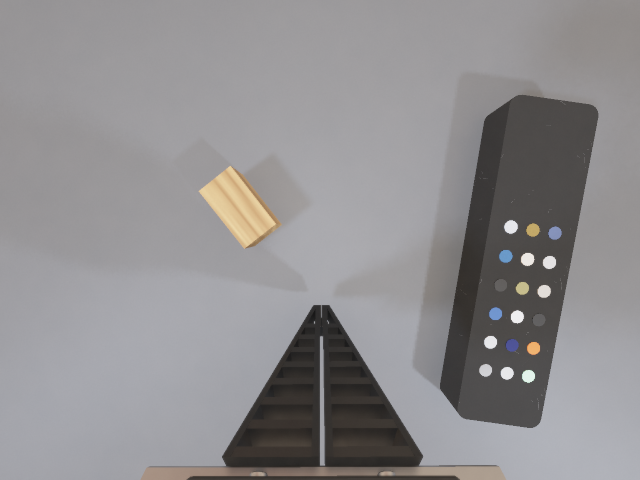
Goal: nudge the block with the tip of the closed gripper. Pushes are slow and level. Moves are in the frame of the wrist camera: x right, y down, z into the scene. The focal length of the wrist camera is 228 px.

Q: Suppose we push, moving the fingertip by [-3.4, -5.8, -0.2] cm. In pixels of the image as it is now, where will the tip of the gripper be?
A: [260, 209]

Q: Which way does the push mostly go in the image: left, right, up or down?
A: up

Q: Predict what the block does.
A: It slides, and turns counterclockwise by about 15° (seen from above).

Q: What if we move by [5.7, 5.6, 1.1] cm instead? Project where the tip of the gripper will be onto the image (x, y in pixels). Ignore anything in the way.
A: [412, 393]
